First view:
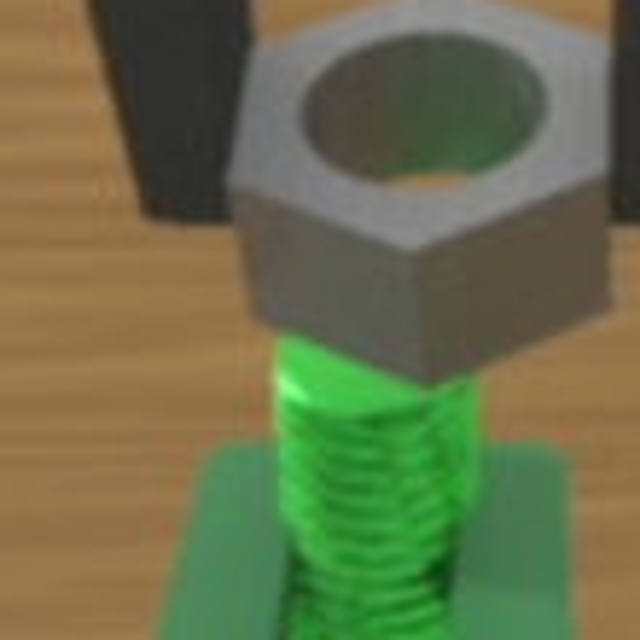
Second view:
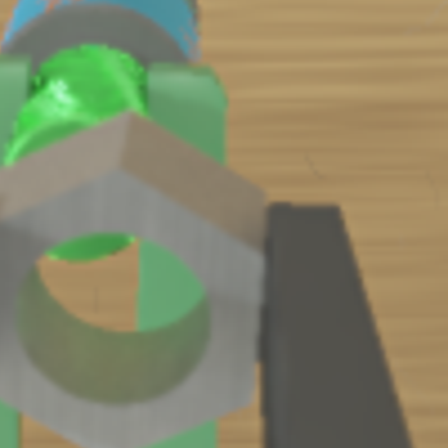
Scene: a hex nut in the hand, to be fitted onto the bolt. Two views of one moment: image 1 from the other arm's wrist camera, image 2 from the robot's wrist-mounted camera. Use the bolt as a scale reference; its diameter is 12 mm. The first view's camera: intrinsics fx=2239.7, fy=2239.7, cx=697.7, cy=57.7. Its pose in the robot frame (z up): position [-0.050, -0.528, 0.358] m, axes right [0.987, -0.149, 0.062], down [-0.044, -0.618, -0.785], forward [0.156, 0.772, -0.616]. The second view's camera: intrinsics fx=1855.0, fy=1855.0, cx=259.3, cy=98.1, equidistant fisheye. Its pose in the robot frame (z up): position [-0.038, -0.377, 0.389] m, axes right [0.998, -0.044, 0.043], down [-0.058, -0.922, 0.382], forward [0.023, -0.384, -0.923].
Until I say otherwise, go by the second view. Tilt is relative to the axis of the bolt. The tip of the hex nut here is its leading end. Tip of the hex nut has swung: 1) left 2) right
2
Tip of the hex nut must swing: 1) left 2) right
1
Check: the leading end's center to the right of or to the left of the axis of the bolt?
right
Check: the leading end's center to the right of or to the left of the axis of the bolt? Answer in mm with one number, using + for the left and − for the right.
-4.1
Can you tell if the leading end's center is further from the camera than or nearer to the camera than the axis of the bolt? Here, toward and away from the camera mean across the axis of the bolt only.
further
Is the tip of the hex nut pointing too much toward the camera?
Yes
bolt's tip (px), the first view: (373, 348)
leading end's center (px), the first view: (438, 249)
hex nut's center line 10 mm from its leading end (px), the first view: (424, 109)
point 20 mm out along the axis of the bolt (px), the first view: (360, 53)
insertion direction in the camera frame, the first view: [-0.04, 0.85, 0.52]
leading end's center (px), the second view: (125, 251)
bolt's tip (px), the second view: (77, 191)
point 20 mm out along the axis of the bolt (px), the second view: (59, 290)
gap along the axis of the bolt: 8.3 mm
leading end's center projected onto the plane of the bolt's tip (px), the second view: (129, 213)
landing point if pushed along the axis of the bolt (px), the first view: (440, 366)
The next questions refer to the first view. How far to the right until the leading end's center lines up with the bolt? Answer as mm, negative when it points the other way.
-3.8
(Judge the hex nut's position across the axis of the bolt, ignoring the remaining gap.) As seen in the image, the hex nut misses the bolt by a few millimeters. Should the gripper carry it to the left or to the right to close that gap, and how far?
To the left, 3.8 mm
